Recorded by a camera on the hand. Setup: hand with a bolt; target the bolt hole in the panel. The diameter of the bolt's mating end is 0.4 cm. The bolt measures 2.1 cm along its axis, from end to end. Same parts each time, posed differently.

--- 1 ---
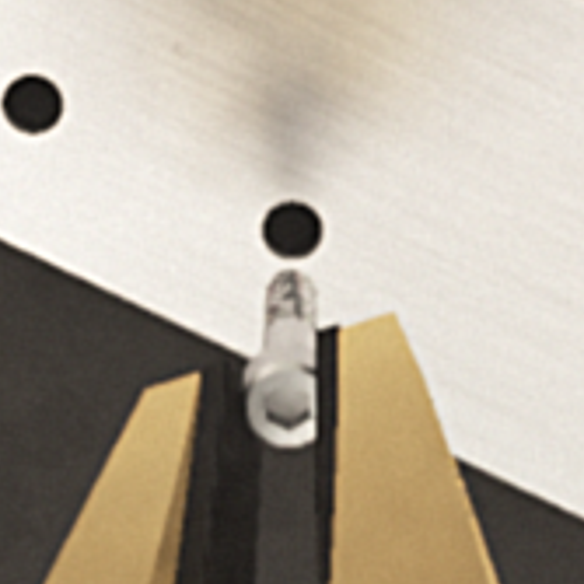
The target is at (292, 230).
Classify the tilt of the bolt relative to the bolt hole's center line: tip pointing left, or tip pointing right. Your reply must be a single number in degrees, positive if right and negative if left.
0
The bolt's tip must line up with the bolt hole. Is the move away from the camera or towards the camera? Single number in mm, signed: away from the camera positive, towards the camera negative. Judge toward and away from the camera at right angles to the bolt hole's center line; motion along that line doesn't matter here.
0.0
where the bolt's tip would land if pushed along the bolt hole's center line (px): (292, 230)

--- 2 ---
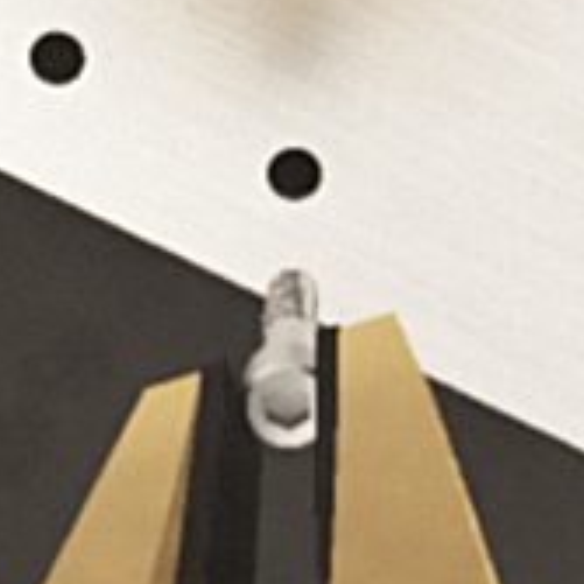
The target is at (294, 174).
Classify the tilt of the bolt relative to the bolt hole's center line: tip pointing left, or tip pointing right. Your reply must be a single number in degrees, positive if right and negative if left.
0
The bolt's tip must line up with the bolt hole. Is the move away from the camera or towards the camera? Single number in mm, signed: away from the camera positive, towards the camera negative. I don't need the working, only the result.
0.0
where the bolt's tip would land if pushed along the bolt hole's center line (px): (294, 174)

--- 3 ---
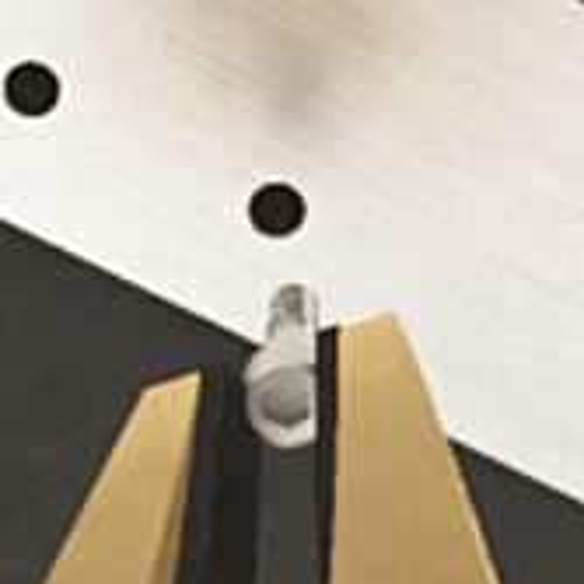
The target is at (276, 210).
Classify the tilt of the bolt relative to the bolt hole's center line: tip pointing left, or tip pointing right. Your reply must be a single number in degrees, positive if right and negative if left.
1
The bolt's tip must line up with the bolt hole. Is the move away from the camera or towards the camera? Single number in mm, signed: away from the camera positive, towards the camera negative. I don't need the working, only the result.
-0.5
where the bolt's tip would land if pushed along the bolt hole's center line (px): (297, 216)

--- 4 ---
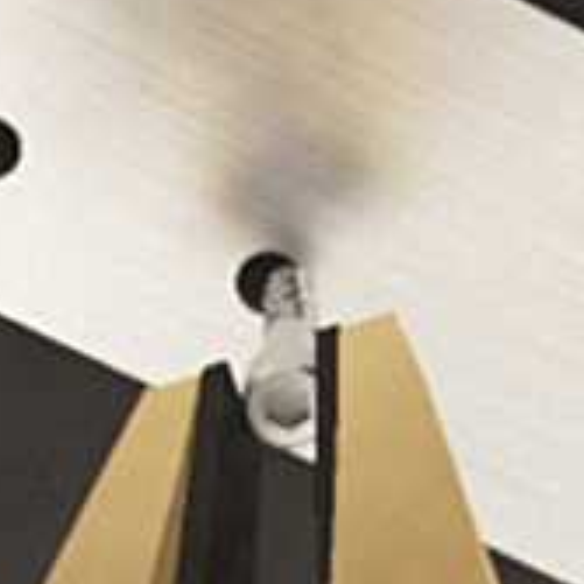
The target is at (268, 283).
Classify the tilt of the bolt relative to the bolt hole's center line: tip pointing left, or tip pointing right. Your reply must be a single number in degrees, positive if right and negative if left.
0
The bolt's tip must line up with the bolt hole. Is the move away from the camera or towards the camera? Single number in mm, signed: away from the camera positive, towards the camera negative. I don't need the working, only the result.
0.2
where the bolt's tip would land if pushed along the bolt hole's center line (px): (291, 282)

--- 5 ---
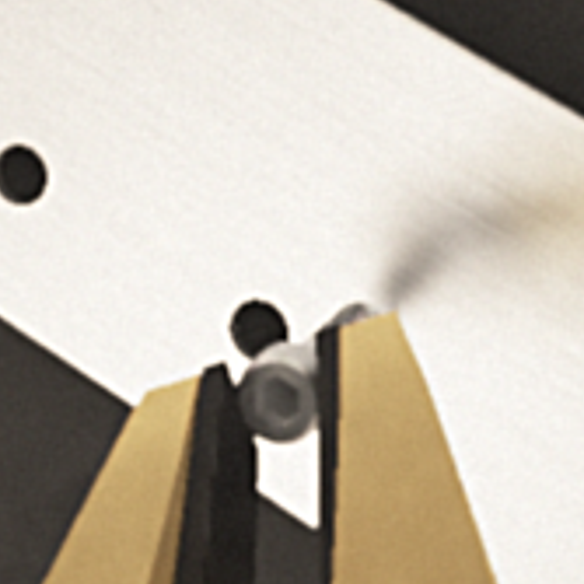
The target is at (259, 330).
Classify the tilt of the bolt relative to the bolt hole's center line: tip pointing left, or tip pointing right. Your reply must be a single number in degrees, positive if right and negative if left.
-1
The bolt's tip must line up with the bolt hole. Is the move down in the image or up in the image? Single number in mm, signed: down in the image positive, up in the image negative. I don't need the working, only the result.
2.8
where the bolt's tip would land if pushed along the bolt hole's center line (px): (377, 308)

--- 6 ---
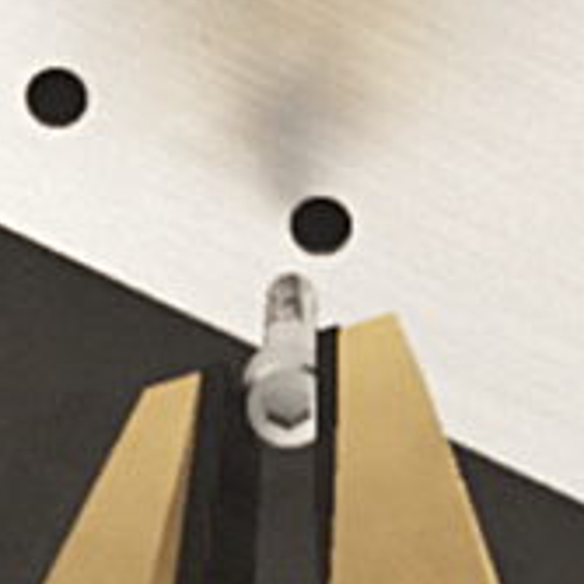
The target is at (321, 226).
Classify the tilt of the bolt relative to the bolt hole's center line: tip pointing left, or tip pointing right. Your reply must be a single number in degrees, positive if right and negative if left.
0
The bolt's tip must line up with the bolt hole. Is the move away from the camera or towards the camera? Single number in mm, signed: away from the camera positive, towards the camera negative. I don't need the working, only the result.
-1.6
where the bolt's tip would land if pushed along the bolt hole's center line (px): (292, 245)

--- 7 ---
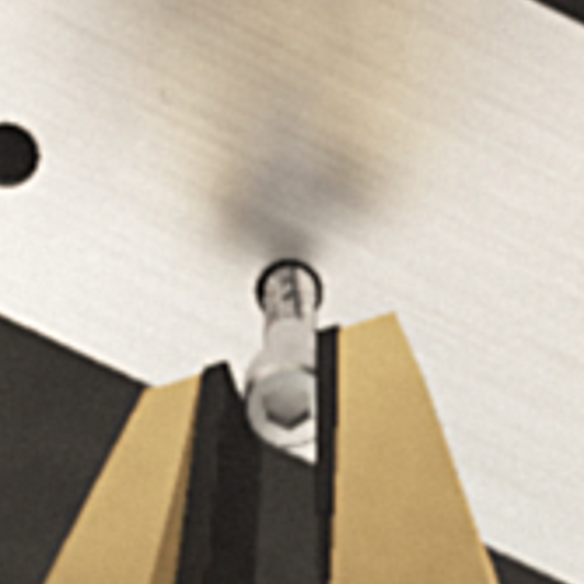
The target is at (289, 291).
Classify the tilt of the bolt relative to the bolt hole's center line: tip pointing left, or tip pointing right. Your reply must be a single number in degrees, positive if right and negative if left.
0
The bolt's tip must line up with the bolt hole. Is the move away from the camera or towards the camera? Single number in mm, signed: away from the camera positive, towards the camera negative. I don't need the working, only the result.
0.1
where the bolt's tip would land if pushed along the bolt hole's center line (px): (290, 290)

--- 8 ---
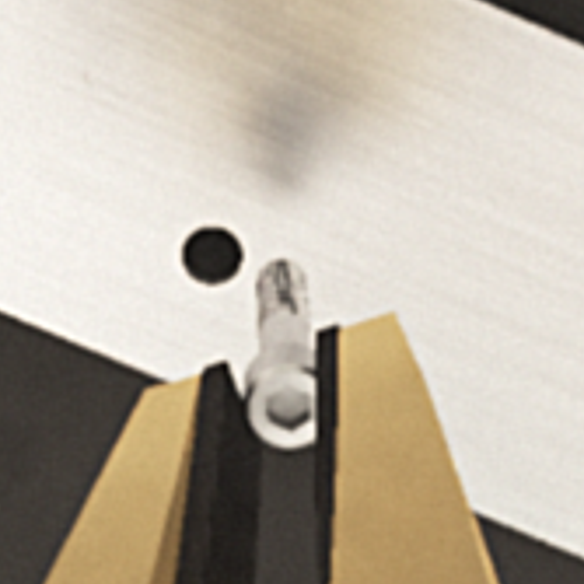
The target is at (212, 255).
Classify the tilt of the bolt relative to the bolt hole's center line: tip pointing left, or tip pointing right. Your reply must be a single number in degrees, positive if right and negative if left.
-3
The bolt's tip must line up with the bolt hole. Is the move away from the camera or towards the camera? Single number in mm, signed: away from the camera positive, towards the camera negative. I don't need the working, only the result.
3.0
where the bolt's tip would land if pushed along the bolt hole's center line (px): (283, 227)
